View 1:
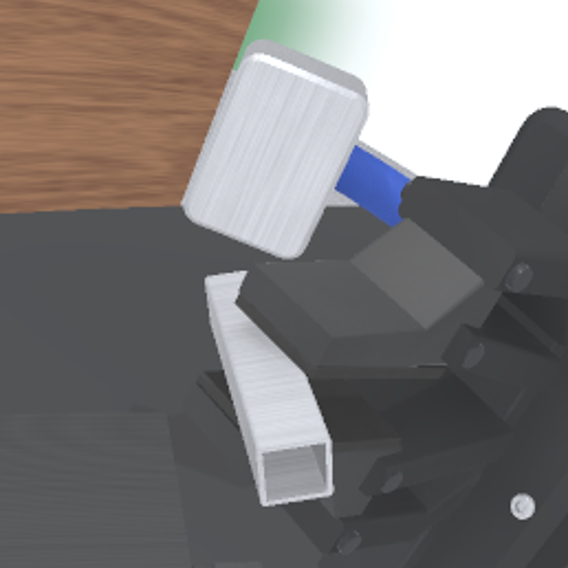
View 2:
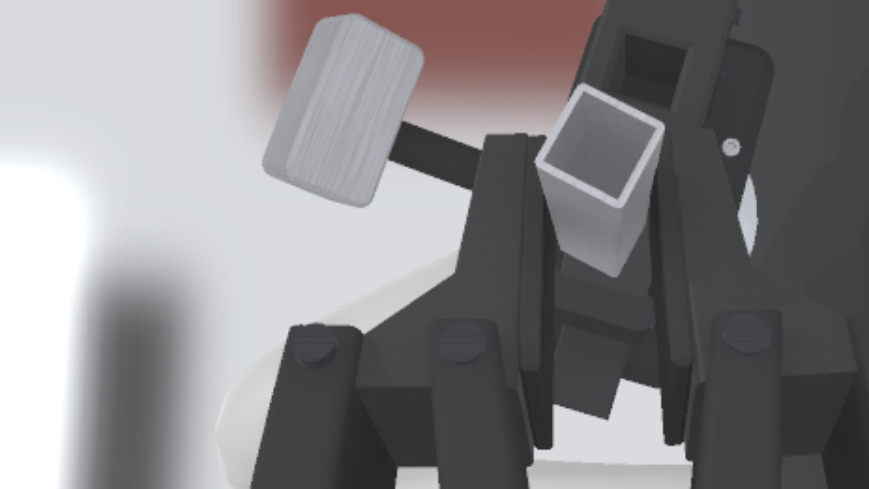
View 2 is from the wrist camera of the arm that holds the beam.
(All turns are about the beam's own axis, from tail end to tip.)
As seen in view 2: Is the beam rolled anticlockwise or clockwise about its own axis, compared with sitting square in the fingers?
clockwise
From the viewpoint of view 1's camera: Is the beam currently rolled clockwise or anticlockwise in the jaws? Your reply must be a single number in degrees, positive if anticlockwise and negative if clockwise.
+30
